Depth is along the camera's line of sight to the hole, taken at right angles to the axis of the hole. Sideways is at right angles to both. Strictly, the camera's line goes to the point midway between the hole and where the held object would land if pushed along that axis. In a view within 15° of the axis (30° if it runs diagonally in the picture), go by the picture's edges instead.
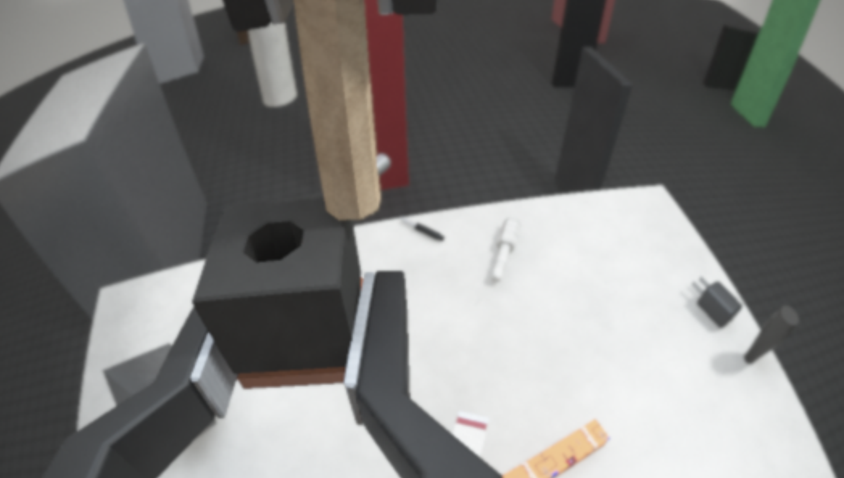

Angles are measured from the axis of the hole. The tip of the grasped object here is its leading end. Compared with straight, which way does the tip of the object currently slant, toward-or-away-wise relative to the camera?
Toward the camera
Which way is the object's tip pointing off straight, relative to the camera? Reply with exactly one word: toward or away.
toward
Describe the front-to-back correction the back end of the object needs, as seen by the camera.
Leaning toward the camera
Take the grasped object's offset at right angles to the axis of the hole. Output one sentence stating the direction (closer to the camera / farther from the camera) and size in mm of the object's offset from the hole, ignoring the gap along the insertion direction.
The object is 2.2 mm farther from the camera.
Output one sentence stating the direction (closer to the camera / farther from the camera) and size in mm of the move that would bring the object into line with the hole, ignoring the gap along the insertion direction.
Move it 2.2 mm closer to the camera.
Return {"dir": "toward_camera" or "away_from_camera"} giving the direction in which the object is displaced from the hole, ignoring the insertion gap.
{"dir": "away_from_camera"}
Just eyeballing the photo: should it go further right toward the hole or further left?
It should go further left.
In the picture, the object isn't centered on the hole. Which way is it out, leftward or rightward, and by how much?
Rightward, 12.5 mm
